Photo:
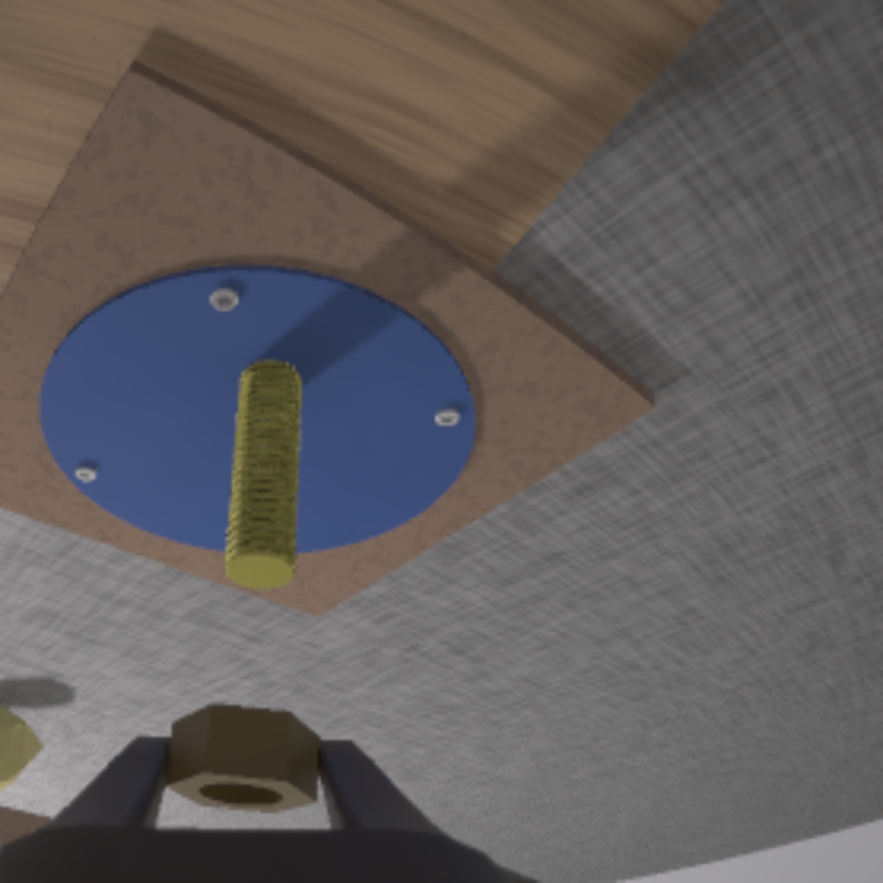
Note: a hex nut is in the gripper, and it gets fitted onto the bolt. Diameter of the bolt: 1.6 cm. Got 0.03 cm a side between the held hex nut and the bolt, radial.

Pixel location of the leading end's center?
(247, 728)
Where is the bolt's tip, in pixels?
(260, 572)
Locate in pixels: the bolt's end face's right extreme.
(293, 574)
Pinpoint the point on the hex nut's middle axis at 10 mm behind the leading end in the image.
(242, 777)
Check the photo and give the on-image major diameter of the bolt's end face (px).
66 px
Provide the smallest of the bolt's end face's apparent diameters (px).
33 px
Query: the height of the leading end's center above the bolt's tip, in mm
35.9 mm
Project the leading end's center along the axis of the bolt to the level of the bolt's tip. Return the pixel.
(255, 571)
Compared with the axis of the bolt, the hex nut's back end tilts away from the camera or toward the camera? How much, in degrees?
0 deg
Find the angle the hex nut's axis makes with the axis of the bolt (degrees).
2 deg
